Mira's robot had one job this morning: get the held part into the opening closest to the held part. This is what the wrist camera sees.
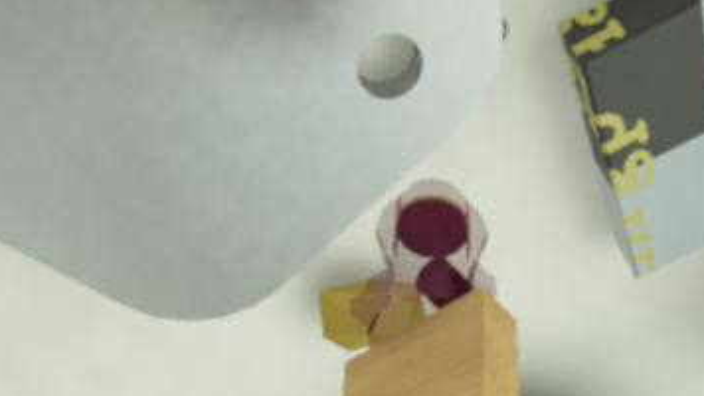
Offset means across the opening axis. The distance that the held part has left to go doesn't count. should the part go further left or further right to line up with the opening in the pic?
further right

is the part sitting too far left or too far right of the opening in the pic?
too far left

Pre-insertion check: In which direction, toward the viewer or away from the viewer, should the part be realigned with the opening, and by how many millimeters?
Toward the viewer, 2 mm

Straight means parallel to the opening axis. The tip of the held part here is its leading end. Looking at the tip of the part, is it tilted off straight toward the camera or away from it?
Away

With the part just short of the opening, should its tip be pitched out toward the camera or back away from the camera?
Out toward the camera

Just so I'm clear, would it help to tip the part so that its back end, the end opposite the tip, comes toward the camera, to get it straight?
No

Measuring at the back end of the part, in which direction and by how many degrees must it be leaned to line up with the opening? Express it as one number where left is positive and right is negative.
-17°

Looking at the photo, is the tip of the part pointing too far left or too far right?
It's pointing too far right.

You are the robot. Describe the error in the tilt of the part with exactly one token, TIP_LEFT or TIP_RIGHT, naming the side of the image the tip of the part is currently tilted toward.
TIP_RIGHT
